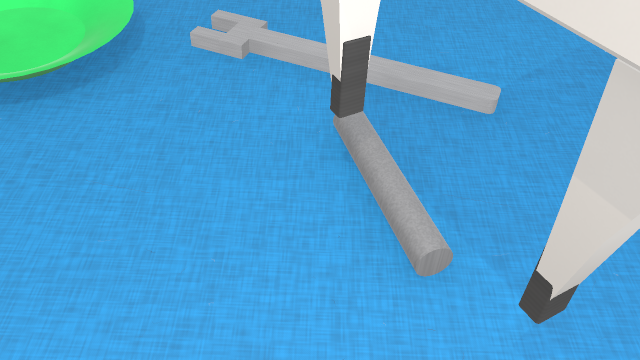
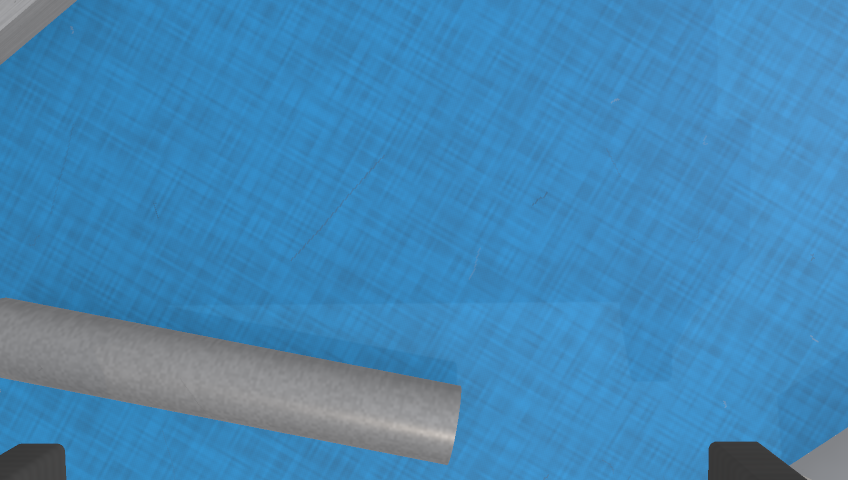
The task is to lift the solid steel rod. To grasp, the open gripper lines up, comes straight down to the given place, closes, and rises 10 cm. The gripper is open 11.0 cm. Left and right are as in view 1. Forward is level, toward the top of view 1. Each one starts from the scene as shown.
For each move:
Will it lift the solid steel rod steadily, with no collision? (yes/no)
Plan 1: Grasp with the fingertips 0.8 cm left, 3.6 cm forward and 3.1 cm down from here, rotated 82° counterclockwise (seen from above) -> yes
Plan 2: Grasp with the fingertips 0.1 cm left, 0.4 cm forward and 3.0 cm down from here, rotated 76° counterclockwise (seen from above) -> yes
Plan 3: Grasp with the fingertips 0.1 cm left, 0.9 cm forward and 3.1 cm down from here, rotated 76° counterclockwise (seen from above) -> yes
